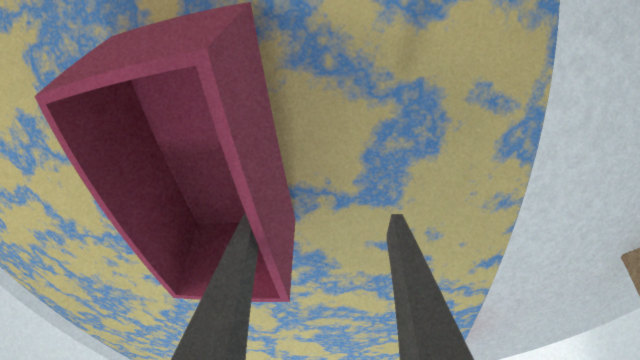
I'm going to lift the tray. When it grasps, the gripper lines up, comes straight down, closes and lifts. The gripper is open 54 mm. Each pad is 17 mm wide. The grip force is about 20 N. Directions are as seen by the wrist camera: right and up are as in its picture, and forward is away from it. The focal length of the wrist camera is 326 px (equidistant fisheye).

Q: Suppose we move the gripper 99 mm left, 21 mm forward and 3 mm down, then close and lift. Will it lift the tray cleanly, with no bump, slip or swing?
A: Yes.

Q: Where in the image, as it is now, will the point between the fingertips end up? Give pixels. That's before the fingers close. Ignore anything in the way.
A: [135, 220]

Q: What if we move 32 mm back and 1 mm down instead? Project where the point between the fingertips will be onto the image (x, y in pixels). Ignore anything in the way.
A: [324, 243]

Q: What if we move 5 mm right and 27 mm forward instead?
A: [331, 217]

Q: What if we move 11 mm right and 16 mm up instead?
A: [349, 186]

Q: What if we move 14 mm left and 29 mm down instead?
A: [289, 293]

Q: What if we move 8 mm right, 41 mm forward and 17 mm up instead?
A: [337, 183]

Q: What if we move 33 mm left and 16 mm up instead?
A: [243, 184]

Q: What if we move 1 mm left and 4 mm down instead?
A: [321, 235]
